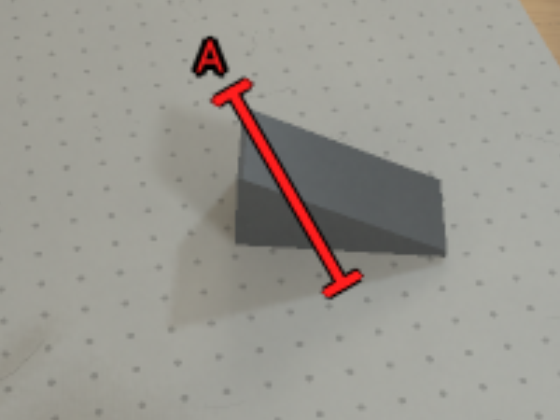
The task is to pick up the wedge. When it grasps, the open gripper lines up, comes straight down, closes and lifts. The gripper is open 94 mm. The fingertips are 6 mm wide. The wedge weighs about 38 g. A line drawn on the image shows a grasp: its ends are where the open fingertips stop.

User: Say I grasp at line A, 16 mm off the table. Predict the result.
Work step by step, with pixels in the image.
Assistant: Open fingertips: [231, 92] and [342, 283]
Way in: clear.
The fingers overlap it by 15 mm from their tips.
Width at the pads: 38 mm
Once gripped, the pads press on it about 25° from head-on.
Weight: about 38 g
Center of mass: [313, 191], 12 mm horizontally from the middle of where it's gripped
The pads can hold that.
Answer: It's held firmly, and lifts cleanly.
